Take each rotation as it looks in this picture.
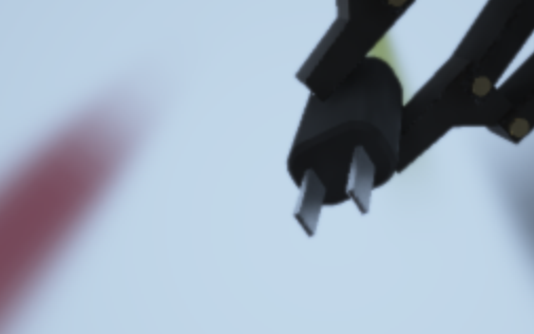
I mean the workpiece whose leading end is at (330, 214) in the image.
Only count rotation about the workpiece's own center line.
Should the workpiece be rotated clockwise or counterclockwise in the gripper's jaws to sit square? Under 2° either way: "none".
counterclockwise
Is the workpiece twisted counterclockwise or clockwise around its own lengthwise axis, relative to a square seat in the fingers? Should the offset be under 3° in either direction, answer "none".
clockwise
